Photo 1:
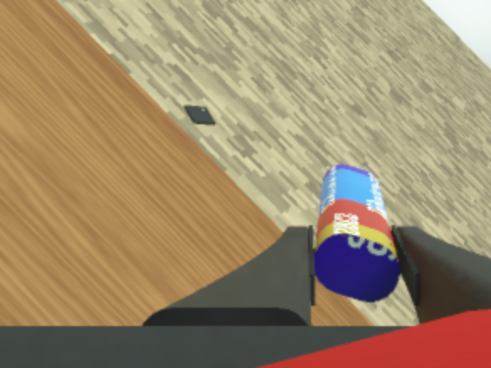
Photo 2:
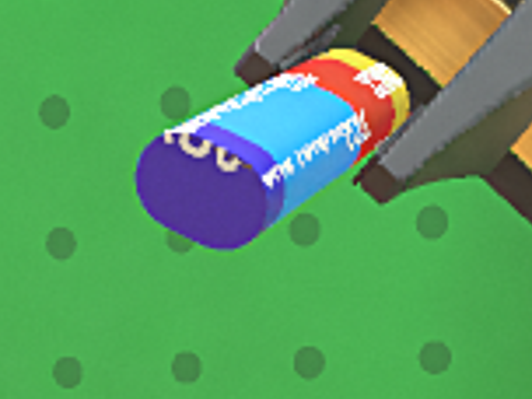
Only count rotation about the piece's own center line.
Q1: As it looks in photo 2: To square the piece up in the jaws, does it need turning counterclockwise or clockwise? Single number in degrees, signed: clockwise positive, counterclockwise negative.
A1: +17
